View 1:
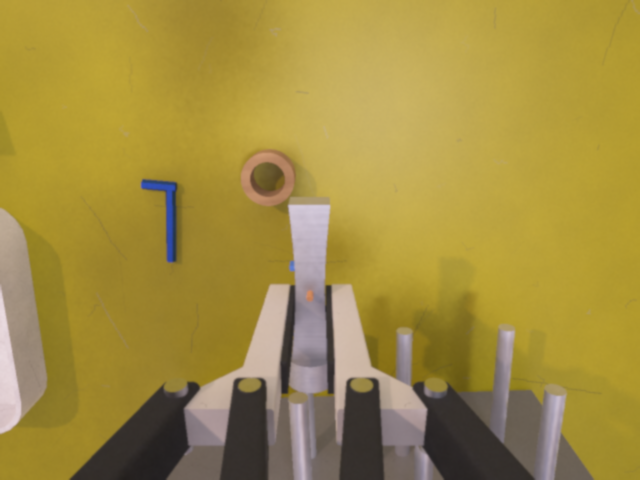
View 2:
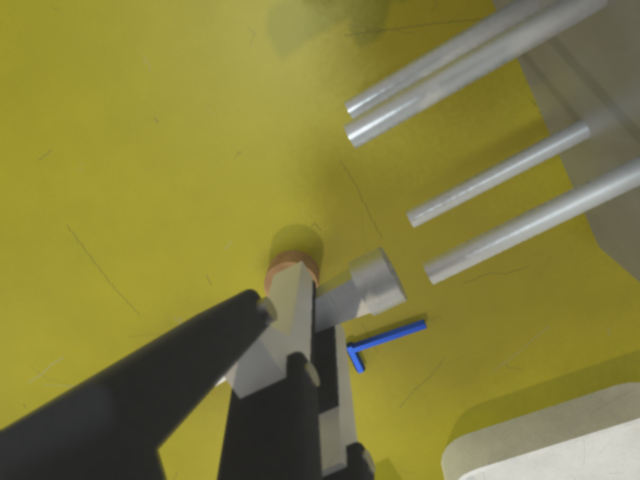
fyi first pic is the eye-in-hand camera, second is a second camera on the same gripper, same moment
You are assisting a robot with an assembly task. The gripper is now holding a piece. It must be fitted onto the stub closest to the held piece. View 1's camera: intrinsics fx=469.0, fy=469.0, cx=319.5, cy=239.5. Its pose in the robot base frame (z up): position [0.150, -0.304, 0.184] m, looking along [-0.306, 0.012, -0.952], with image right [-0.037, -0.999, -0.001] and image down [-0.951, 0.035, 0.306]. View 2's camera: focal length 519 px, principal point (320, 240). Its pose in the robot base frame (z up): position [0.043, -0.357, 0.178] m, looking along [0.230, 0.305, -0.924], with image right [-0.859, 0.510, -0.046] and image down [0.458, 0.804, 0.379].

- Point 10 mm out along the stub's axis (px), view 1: (296, 371)
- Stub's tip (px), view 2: (427, 273)
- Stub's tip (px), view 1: (298, 397)
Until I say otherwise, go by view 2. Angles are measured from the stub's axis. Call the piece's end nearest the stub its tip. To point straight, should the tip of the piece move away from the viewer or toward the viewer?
toward
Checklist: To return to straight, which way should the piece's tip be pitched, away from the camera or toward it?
The tip should be pitched 4° toward the camera.
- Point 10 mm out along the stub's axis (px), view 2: (394, 290)
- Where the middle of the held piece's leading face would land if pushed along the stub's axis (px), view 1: (312, 397)
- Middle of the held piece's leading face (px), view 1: (311, 377)
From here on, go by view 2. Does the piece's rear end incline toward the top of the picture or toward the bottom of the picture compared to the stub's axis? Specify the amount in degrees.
1° up
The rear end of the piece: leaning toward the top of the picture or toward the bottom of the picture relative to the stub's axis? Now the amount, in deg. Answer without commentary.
1° up
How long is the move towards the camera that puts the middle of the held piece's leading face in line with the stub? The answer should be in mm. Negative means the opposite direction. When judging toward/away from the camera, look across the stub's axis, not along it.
-1.9
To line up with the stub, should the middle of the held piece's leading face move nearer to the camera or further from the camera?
Further
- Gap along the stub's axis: 7.5 mm
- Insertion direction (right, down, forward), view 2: [0.86, -0.46, -0.23]
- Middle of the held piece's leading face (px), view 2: (394, 273)
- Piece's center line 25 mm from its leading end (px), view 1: (310, 308)
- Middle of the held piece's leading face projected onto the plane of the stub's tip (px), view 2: (420, 260)
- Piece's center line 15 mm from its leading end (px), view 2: (344, 297)
